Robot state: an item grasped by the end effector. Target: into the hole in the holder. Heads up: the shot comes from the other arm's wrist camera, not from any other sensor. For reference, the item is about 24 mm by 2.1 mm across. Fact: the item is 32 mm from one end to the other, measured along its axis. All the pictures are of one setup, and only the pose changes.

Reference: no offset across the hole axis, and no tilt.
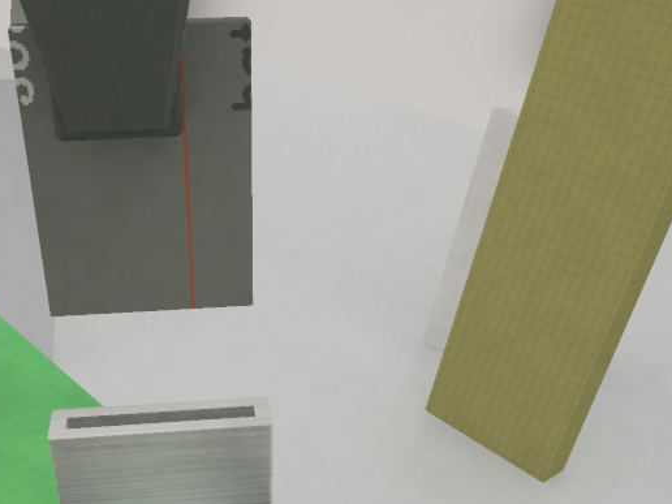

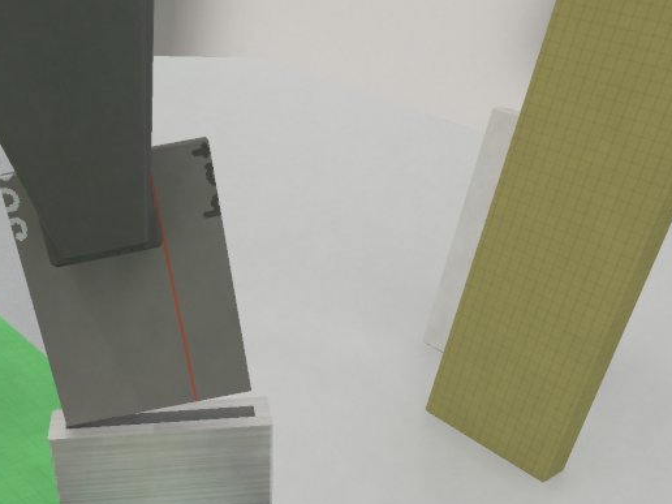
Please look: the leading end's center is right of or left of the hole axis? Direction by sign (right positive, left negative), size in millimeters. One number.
-0.1
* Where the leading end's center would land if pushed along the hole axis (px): (160, 417)
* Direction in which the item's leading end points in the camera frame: [0.16, 0.90, 0.40]

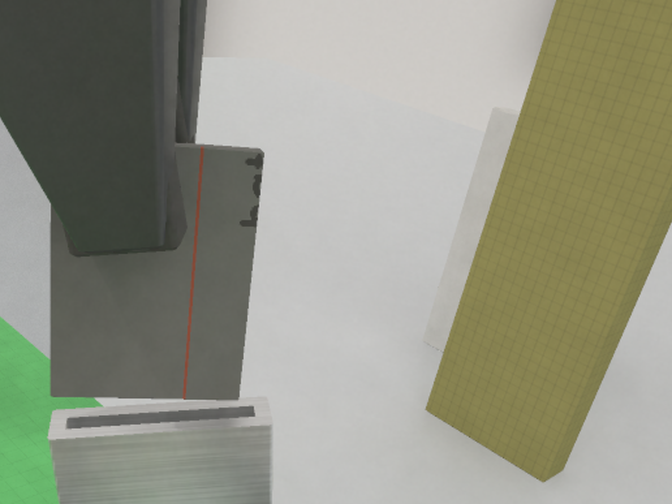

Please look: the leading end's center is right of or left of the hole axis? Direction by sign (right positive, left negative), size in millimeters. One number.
-1.7
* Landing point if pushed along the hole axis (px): (147, 414)
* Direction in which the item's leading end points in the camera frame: [-0.09, 0.91, 0.40]

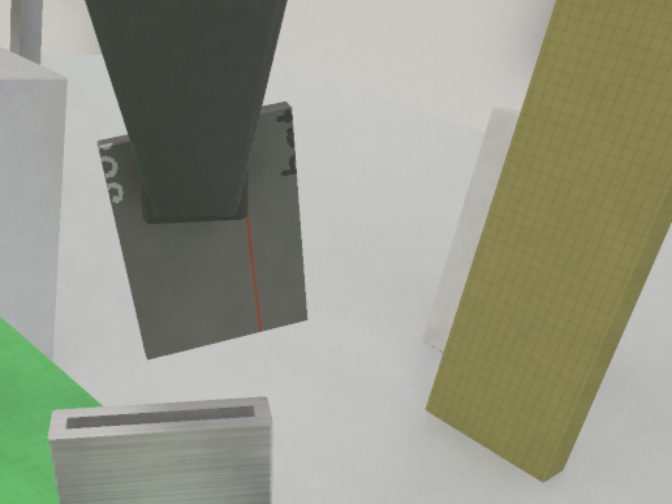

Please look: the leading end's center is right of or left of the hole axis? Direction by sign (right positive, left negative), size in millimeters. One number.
+9.5
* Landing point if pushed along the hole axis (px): (227, 355)
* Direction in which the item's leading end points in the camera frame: [0.11, 0.79, 0.61]

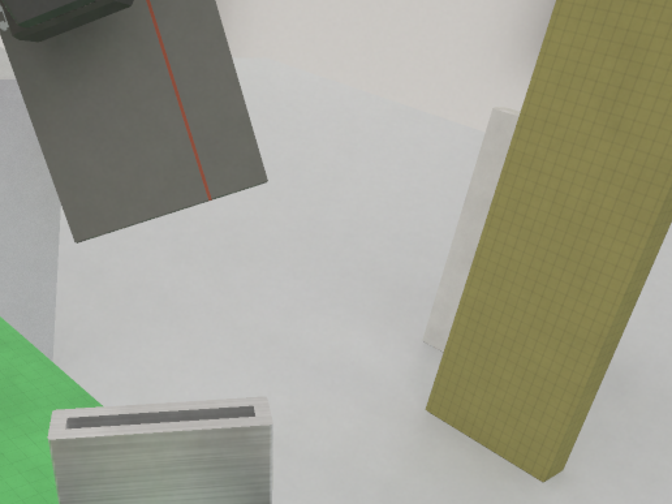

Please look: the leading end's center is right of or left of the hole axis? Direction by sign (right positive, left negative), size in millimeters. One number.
+3.1
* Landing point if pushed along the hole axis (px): (182, 394)
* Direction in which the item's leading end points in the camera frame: [0.30, 0.92, 0.25]
